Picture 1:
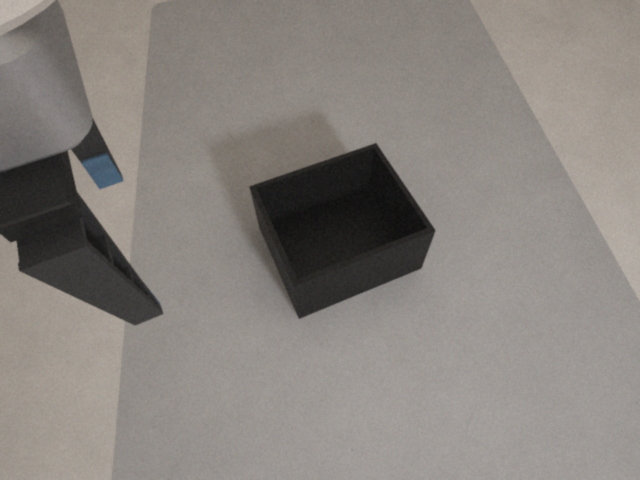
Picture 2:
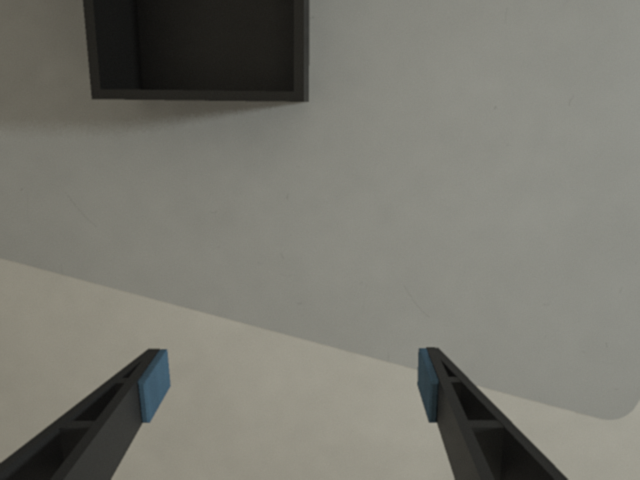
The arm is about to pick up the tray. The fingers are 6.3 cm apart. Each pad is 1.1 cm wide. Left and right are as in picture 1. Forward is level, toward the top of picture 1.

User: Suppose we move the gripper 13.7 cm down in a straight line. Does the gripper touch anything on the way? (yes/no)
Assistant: no
